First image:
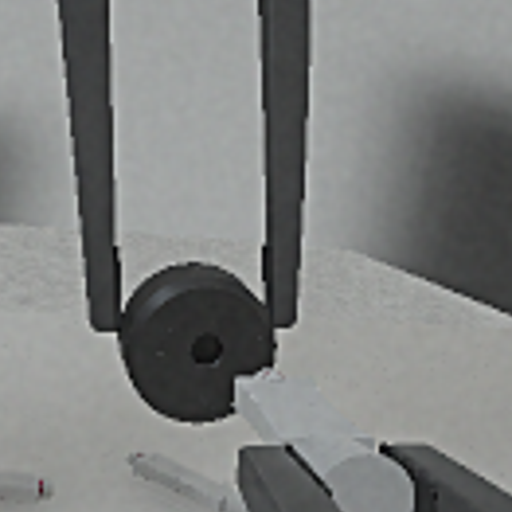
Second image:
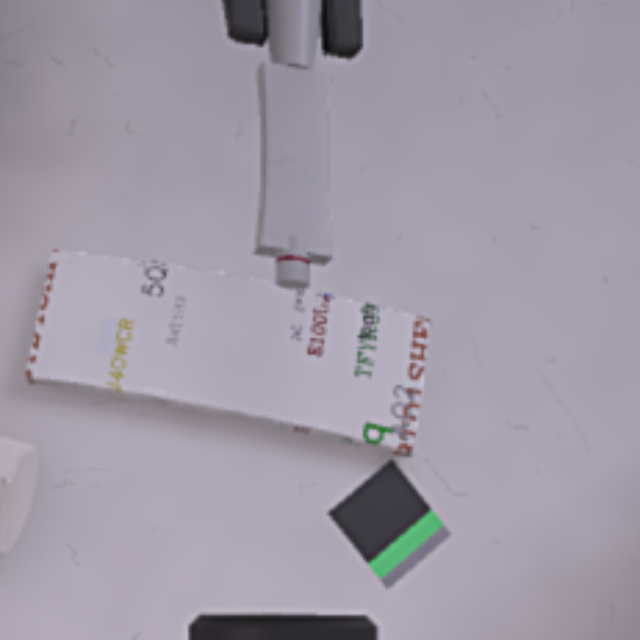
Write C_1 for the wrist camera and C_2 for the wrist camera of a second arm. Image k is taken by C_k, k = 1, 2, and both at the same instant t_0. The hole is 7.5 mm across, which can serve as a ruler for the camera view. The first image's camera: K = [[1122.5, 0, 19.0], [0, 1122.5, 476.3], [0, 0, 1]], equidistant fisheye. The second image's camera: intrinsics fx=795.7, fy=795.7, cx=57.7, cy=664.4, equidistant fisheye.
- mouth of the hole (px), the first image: (207, 351)
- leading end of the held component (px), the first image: (267, 386)
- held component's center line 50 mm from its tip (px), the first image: (329, 462)
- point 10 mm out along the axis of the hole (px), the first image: (216, 364)
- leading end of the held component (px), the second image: (292, 284)
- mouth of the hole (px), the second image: (279, 614)
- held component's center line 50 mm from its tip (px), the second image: (293, 64)
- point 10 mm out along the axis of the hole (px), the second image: (278, 562)
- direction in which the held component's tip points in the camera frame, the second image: [-0.07, 0.98, 0.19]
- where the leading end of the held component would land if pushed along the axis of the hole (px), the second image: (307, 614)
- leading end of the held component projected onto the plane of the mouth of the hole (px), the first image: (202, 298)
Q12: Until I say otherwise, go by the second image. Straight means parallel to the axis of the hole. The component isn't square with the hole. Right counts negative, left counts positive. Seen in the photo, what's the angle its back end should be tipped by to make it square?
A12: 6°
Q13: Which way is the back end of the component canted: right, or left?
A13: It's canted right.
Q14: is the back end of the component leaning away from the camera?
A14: no
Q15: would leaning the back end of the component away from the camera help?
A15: yes
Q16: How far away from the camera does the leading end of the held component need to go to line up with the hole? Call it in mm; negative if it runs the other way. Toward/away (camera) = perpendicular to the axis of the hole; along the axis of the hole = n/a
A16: 12
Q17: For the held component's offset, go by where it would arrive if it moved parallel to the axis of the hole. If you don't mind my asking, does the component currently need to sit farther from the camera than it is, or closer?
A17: farther
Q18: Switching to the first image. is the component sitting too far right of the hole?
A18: no
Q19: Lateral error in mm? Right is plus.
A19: -2 mm
